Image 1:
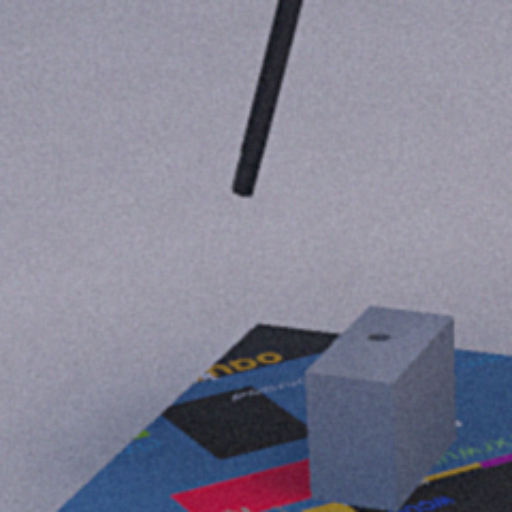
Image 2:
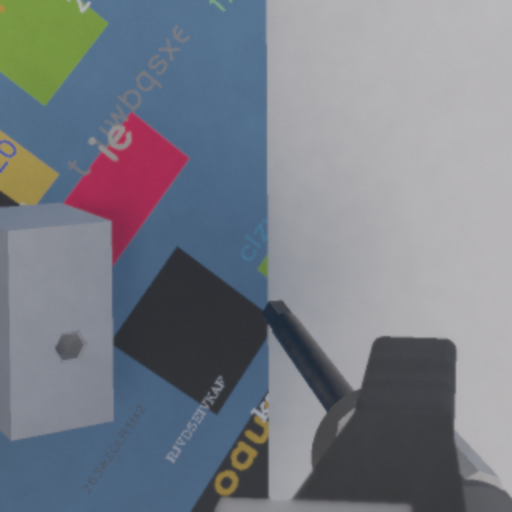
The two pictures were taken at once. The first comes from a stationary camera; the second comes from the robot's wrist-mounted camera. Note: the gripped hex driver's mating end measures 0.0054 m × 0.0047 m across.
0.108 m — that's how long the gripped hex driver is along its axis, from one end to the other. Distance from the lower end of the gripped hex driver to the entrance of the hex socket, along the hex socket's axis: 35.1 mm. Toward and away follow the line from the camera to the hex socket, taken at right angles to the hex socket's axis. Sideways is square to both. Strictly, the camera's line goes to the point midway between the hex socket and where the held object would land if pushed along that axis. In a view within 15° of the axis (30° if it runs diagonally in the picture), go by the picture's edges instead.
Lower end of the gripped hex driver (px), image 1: (241, 193)
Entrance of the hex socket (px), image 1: (380, 335)
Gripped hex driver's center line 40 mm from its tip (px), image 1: (283, 28)
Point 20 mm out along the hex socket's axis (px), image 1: (377, 254)
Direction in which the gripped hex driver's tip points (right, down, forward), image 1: [-0.31, 0.79, 0.53]
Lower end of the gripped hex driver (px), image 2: (275, 311)
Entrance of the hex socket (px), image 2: (70, 347)
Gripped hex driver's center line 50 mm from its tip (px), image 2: (339, 399)
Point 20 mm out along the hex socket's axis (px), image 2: (105, 370)
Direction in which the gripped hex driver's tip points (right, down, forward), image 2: [-0.31, -0.09, 0.95]
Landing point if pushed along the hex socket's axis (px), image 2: (198, 280)
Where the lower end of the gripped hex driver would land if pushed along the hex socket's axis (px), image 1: (250, 337)
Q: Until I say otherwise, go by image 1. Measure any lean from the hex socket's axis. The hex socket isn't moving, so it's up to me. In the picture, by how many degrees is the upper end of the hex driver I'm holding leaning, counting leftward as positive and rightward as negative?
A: -17°
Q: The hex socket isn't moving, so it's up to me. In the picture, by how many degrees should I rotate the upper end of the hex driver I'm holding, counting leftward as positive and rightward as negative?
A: 17°
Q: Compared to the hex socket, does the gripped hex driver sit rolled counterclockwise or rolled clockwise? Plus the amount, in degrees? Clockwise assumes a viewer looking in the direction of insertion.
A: 0°
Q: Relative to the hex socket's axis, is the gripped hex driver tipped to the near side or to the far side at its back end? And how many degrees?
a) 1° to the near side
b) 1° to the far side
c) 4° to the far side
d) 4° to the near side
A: d
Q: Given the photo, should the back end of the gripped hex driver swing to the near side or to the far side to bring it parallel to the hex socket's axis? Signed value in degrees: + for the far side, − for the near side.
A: +4
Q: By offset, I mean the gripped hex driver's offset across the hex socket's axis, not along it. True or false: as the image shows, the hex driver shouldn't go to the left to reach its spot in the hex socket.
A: True
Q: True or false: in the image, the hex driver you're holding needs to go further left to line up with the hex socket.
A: False
